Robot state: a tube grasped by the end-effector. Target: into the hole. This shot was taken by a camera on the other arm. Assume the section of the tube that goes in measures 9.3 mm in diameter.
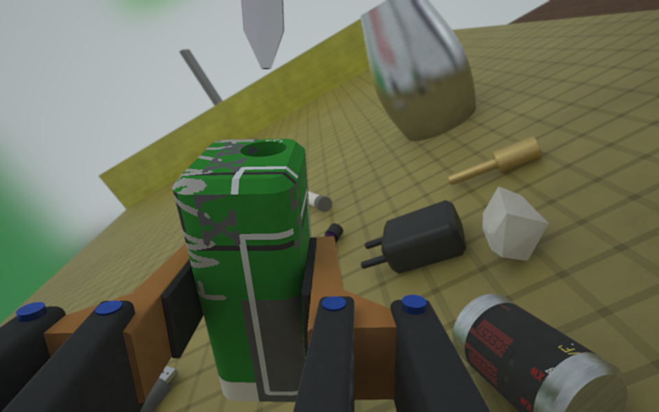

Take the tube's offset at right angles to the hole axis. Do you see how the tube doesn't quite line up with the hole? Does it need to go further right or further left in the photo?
It needs to go further left.
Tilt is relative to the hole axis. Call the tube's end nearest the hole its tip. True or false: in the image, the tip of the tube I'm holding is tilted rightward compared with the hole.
False
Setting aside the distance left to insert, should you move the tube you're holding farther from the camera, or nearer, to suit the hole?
Nearer
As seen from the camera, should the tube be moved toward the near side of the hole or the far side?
near
